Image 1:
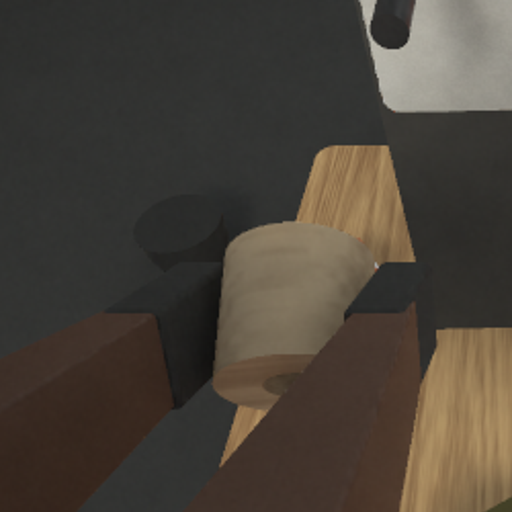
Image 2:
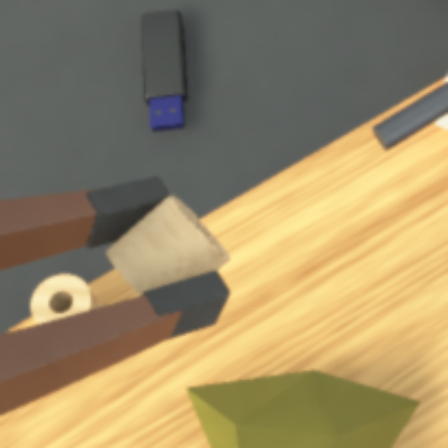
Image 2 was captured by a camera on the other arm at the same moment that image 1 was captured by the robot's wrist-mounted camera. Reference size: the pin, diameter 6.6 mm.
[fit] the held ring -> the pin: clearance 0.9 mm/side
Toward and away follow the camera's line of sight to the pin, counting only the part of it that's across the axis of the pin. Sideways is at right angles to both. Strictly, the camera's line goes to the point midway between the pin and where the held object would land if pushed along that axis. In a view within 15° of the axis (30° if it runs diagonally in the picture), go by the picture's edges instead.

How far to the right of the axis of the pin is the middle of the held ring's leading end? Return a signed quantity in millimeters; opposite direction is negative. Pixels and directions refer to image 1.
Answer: -4.7

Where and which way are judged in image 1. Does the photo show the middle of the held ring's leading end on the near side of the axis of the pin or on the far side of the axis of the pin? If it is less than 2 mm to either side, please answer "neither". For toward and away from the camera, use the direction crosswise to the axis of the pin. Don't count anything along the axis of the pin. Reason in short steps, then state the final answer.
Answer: Image 1: leading end at [302, 260], pin at [389, 32]
Image 2: leading end at [201, 227], pin at [379, 139]
Let g be the gap along the axis, d the offset away from image 1's camera, and s the offset to the right in image 1
s ≈ -4.7 mm
In image 1 it looks 33.7 mm out along the axis: 0.54 g + 0.84 d + 0.03 s = 33.7
In image 2 it looks 45.5 mm out along the axis: 0.98 g + 0.21 d - 0.01 s = 45.5
Solving: g = 43.8 mm, d = 12.1 mm
Final answer: Far side

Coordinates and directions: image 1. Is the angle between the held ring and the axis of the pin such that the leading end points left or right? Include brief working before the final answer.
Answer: Leading end at [302, 260]
10 mm back along its center line: [299, 323]
If it were straight, that would be at [287, 315]
The difference has a component of 12.7 px right
At about 7.81 px/mm, that's 12.7 / 7.81 = 1.6 mm
Its rear end leans asin(1.6 / 10) = 9° that way, so its leading end points left
Final answer: Left

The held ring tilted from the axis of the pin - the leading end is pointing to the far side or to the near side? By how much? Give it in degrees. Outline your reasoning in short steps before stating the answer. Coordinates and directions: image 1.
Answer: Leading end at [302, 260]
10 mm back along its center line: [299, 323]
If it were straight, that would be at [287, 315]
The difference has a component of 7.0 px to the far side
At about 4.41 px/mm, that's 7.0 / 4.41 = 1.6 mm
Its rear end leans asin(1.6 / 10) = 9° that way, so its leading end points to the near side
Final answer: Near side, 9 degrees

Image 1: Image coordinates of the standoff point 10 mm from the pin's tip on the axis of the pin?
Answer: [382, 65]

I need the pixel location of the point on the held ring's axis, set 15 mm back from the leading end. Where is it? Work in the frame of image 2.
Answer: [151, 270]

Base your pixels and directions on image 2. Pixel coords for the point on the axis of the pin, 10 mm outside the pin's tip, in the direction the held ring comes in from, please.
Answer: [343, 161]

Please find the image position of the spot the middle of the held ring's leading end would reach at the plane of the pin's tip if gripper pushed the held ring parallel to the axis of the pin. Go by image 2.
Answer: [361, 130]

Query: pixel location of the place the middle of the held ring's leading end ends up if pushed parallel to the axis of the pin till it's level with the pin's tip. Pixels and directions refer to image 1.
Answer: [348, 80]
